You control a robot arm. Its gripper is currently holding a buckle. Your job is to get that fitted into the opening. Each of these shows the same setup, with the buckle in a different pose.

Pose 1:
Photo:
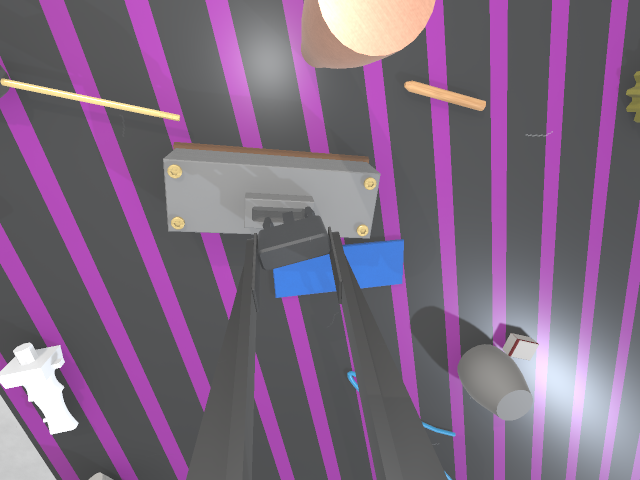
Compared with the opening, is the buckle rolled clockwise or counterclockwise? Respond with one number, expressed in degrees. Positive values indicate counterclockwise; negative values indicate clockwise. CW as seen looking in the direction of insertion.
19
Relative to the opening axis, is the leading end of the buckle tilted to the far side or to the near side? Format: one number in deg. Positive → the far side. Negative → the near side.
0
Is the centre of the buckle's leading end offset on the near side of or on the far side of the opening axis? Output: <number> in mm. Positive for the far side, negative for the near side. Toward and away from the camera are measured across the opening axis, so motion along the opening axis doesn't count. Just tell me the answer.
2.3
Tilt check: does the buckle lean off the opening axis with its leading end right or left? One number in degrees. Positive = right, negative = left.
0
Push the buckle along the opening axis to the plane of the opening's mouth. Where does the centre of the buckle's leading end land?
[288, 217]

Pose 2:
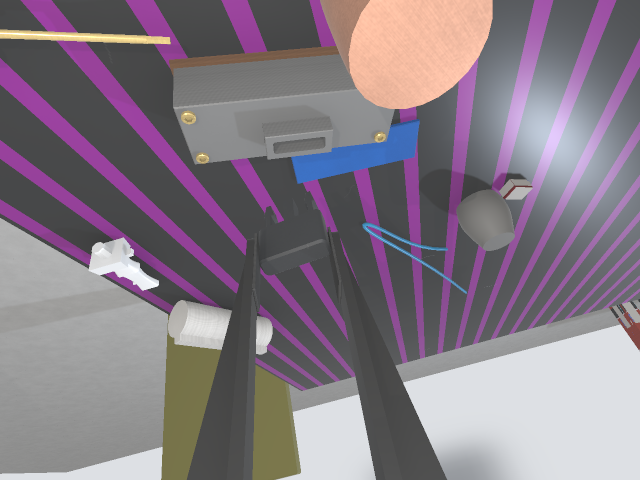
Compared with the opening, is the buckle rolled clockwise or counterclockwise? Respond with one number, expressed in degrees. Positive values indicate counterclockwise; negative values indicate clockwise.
19
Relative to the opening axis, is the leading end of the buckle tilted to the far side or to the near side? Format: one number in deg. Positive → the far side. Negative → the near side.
20
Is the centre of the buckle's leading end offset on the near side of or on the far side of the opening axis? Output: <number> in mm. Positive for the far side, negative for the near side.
9.5
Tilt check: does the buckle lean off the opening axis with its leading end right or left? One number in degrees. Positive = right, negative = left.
3
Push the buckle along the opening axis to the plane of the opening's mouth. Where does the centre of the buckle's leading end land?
[282, 161]

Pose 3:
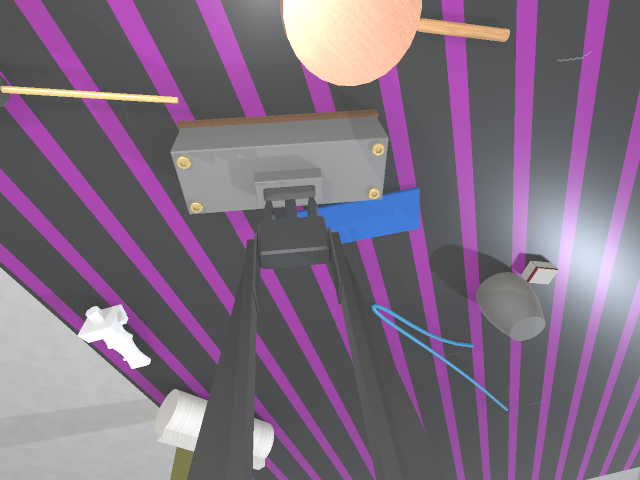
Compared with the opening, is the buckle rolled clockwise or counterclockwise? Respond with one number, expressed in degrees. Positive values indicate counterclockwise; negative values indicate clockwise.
0
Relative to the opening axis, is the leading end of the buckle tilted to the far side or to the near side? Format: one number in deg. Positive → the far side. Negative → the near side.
0
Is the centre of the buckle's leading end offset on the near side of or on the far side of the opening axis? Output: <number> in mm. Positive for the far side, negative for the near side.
0.0
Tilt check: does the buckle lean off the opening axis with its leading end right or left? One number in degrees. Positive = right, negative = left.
0
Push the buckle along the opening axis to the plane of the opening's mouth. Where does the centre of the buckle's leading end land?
[289, 193]

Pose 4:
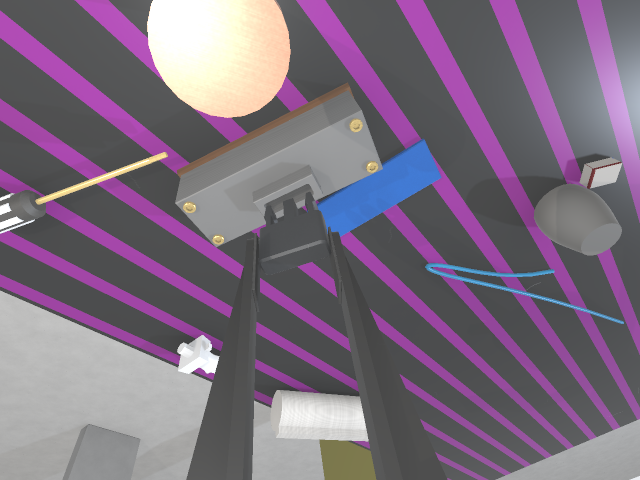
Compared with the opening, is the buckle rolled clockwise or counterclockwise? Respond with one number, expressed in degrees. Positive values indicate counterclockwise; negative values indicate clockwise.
-6
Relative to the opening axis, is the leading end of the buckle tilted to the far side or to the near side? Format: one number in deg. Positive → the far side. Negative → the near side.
2
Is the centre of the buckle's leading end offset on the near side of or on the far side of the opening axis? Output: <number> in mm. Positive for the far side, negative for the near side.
-6.0
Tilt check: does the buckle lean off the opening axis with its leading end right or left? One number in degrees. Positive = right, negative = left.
3
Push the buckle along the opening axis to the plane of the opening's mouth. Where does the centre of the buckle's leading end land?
[287, 190]

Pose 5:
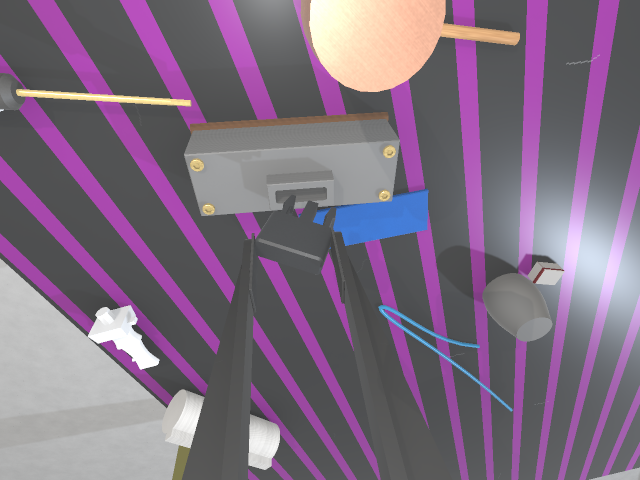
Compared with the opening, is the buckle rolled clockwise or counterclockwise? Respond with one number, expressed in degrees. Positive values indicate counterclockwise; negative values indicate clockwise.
-12
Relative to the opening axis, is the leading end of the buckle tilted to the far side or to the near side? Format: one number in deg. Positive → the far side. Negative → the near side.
4
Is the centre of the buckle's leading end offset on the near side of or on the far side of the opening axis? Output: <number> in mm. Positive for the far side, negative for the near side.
-0.3
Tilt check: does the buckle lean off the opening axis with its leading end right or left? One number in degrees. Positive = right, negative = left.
20
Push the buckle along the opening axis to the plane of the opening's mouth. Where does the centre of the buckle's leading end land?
[310, 193]

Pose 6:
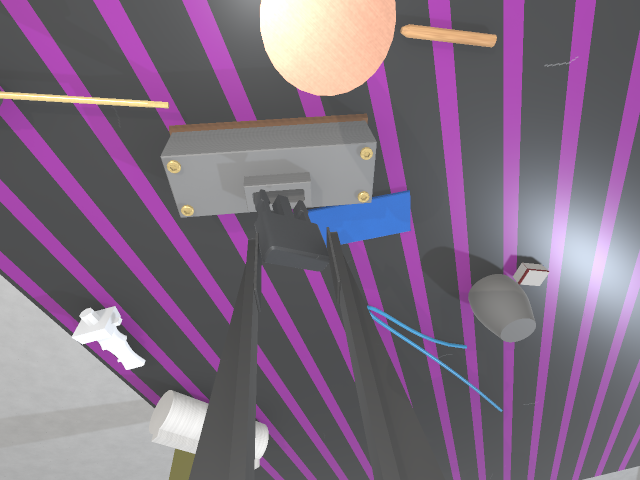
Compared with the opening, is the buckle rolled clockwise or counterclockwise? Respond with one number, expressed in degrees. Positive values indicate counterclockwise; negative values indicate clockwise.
-31
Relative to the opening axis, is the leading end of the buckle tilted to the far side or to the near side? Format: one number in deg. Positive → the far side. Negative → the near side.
-6
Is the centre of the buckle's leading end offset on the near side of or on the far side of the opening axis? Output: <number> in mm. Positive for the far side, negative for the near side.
-5.9
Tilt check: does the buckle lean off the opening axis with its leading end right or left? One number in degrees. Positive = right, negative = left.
-10
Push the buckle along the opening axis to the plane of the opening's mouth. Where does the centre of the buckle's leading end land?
[279, 187]

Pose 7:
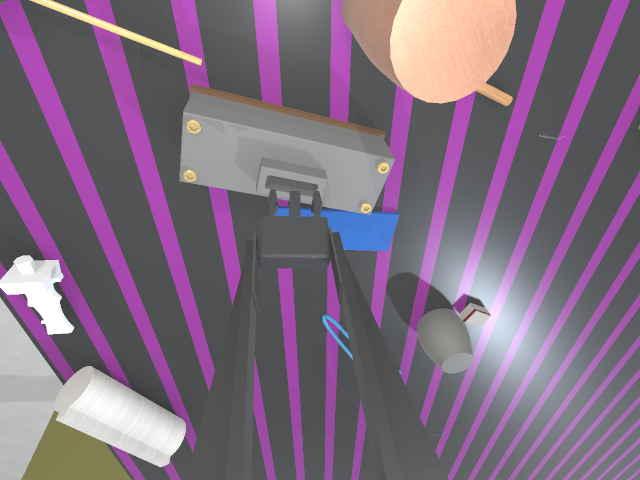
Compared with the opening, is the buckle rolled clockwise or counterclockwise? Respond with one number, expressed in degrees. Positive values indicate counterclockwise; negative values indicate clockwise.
13
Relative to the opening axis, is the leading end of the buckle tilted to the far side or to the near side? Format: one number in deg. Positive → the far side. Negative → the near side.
-11
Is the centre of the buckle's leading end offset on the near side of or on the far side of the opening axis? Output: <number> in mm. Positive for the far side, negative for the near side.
-2.7
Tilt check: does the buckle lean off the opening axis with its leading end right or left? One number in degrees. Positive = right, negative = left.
4
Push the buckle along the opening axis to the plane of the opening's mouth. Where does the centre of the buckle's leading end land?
[293, 181]

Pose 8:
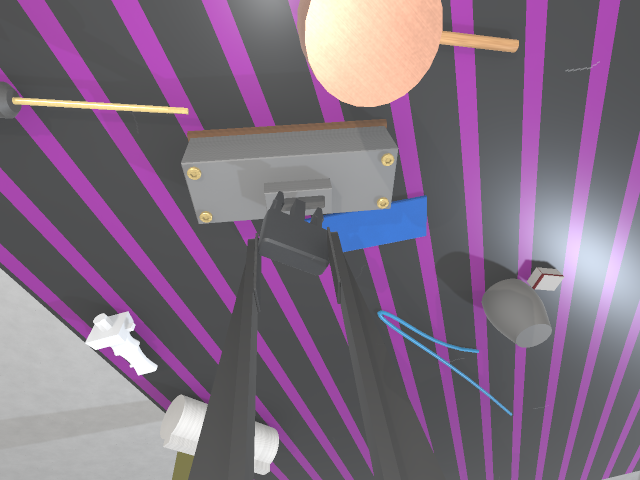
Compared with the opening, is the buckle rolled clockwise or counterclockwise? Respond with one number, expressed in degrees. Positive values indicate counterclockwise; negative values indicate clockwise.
-28
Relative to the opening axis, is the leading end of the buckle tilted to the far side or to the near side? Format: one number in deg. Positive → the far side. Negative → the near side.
2
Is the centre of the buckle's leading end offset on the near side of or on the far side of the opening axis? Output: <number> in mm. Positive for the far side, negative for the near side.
-4.0
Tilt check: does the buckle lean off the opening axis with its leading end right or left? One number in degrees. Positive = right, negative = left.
6
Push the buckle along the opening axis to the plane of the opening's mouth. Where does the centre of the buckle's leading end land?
[297, 197]
